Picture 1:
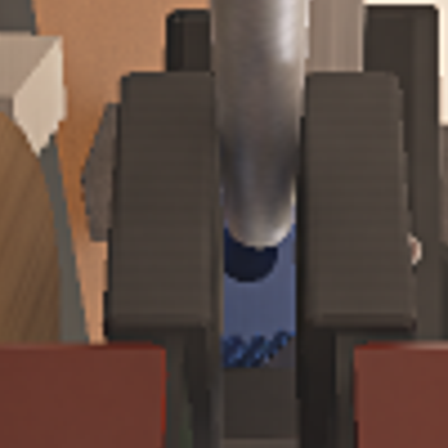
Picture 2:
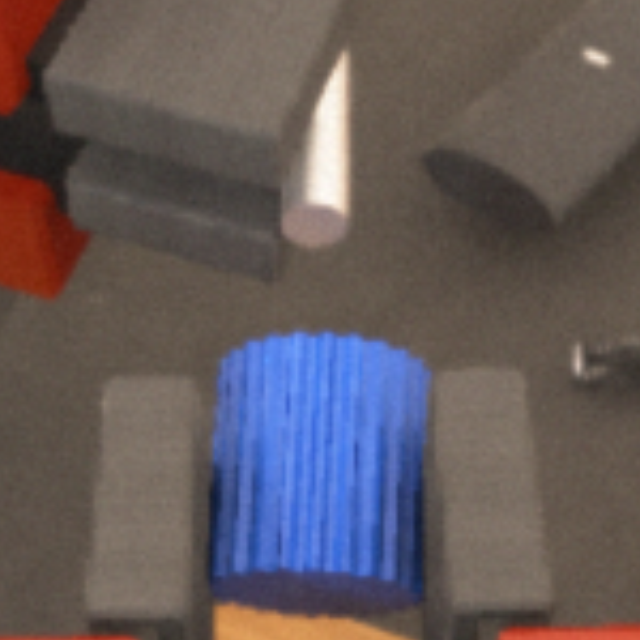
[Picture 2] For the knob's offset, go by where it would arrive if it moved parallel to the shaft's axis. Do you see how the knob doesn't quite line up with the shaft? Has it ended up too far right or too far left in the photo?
It's ended up too far right.
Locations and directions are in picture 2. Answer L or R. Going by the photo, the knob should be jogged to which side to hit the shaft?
L
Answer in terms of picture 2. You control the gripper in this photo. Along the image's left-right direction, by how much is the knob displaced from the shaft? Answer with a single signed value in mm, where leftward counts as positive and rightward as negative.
-1.1 mm
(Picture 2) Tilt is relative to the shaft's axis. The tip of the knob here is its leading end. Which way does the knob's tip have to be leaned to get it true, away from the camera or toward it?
Away
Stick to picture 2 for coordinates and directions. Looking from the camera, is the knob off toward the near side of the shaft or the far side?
Far side
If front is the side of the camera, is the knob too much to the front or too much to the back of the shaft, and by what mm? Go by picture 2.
Too much to the back, 1.3 mm.
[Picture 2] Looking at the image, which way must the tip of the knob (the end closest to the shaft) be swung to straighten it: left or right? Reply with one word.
left
